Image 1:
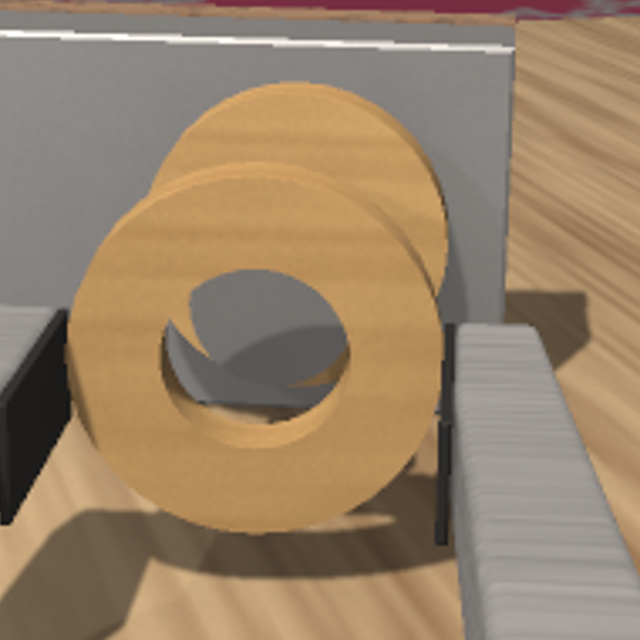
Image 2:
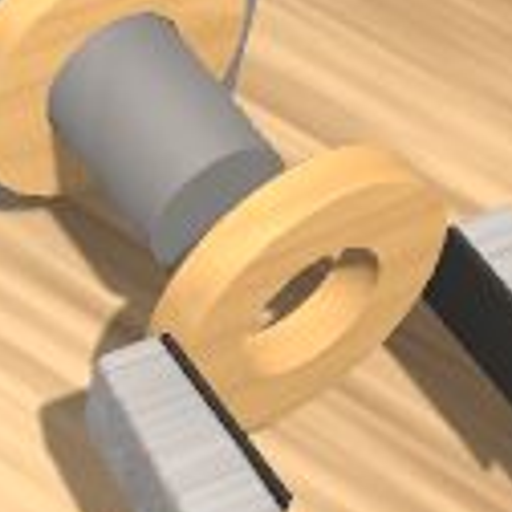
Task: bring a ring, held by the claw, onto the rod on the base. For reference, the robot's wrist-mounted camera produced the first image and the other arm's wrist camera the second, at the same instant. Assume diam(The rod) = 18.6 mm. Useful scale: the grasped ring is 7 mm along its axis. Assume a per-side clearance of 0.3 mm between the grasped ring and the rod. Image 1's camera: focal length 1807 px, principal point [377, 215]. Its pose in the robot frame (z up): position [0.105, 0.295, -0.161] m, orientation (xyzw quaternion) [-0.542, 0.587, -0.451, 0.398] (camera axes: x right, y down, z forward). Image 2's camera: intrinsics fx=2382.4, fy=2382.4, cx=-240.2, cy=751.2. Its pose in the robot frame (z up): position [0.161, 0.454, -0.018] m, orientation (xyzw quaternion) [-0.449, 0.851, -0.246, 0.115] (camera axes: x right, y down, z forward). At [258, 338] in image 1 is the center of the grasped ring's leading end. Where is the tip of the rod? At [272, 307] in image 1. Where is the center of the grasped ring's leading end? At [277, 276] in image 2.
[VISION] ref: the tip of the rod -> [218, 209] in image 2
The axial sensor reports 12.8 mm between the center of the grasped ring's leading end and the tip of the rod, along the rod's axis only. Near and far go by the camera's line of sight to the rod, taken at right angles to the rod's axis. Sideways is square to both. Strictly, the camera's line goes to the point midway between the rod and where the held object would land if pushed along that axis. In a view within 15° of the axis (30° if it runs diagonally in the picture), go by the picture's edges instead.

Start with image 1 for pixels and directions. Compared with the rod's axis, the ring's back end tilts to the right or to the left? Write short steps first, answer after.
Leading end at [258, 338]
10 mm back along its center line: [253, 371]
If it were straight, that would be at [246, 372]
The difference has a component of 5.8 px to the right
At about 10.11 px/mm, that's 5.8 / 10.11 = 0.6 mm
Its back end leans asin(0.6 / 10) = 3° that way, so its leading end points to the left
=> right
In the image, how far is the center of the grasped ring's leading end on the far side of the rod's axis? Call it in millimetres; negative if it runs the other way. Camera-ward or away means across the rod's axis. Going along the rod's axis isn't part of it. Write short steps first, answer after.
Image 1: leading end at [258, 338], rod at [272, 307]
Image 2: leading end at [277, 276], rod at [218, 209]
Let g be the gap along the axis, d the offset away from image 1's camera, and s the offset to the right in image 1
s ≈ -0.3 mm
In image 1 it looks 3.5 mm out along the axis: 0.34 g + 0.94 d = 3.5
In image 2 it looks 10.4 mm out along the axis: 0.85 g + 0.32 d + 0.42 s = 10.4
Solving: g = 12.7 mm, d = -0.9 mm
=> -0.9
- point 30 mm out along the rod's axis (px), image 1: [237, 409]
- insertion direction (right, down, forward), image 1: [0.05, -0.28, 0.96]
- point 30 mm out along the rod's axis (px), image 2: [357, 383]
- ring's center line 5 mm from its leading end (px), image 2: [303, 303]
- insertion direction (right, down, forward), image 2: [-0.44, -0.77, 0.46]
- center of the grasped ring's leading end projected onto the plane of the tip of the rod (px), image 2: [219, 203]
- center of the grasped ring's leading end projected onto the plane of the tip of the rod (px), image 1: [272, 299]
